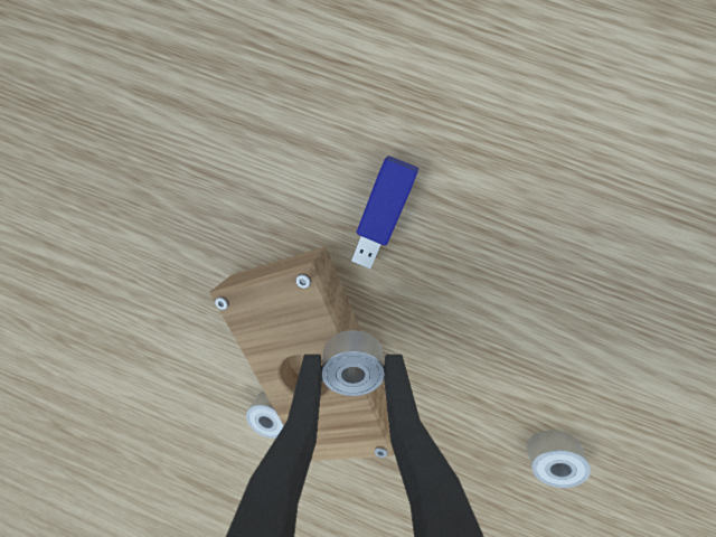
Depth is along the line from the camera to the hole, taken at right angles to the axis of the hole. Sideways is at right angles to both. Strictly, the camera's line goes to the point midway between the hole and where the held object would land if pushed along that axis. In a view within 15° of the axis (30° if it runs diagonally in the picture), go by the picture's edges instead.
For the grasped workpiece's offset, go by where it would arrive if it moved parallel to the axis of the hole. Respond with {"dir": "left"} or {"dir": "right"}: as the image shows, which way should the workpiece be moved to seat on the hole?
{"dir": "left"}

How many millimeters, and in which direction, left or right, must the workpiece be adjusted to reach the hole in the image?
14 mm, left

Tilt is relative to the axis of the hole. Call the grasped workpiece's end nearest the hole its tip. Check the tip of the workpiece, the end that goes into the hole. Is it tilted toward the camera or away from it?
Toward the camera

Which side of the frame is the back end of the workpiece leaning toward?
Right

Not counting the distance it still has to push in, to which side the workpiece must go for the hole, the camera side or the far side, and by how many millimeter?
To the far side, 29 mm.

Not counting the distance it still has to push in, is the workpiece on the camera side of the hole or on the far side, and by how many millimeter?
On the camera side, 29 mm.

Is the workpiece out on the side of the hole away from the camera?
No
